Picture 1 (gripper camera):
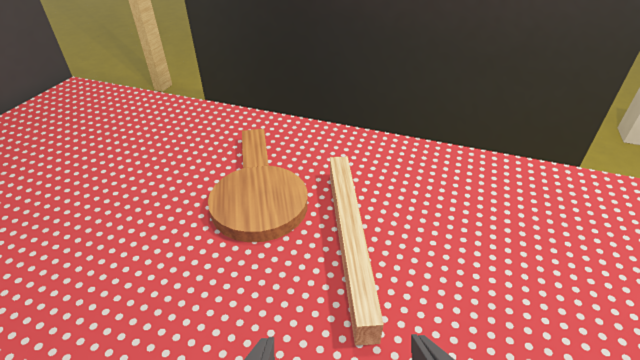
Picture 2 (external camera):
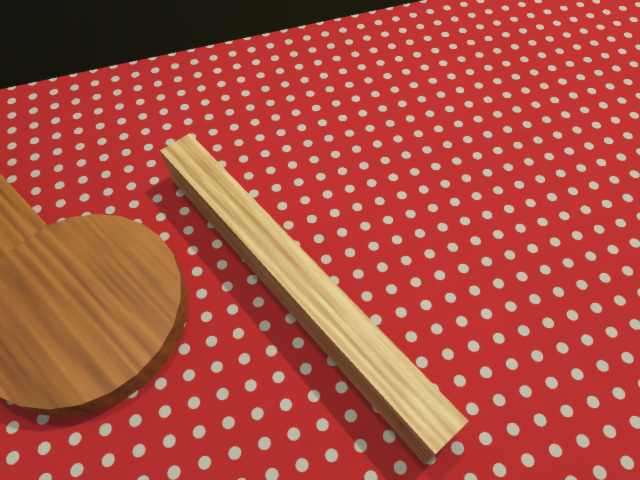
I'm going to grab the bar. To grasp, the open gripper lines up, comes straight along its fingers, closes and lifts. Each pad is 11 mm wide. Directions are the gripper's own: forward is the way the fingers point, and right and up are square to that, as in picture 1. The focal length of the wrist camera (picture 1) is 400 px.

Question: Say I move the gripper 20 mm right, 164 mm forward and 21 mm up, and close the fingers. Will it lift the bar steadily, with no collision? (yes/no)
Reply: no

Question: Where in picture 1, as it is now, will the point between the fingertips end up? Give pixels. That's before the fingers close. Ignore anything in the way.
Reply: (353, 236)
